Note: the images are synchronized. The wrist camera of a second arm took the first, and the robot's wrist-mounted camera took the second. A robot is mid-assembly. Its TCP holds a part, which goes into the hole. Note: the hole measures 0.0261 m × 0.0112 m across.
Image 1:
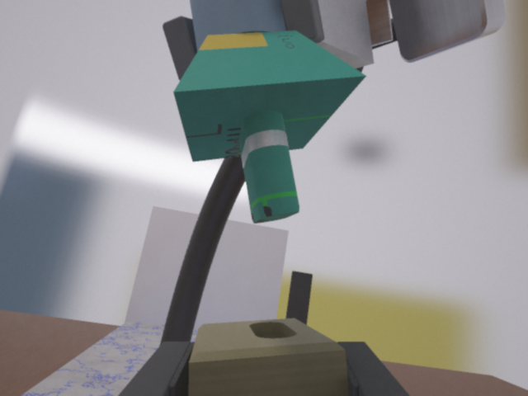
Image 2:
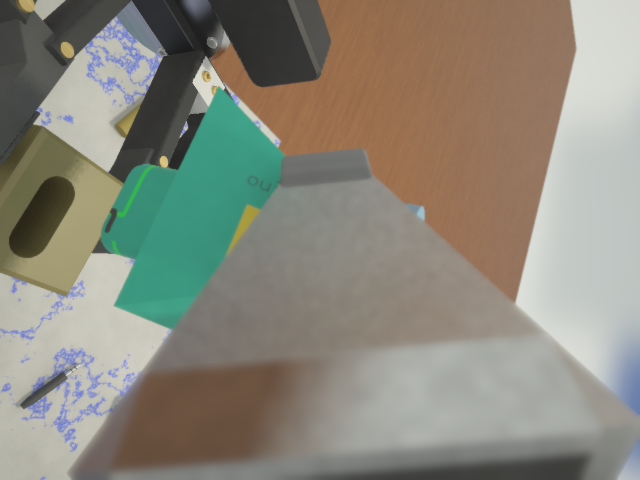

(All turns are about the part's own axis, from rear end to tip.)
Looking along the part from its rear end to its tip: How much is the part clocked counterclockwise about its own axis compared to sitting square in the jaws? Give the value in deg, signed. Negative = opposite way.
32
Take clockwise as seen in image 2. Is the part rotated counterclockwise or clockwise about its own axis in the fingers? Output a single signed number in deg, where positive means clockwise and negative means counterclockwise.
-32
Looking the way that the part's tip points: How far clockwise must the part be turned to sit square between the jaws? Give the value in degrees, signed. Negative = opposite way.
32
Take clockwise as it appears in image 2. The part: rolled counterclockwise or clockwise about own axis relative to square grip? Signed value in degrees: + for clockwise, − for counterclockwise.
-32
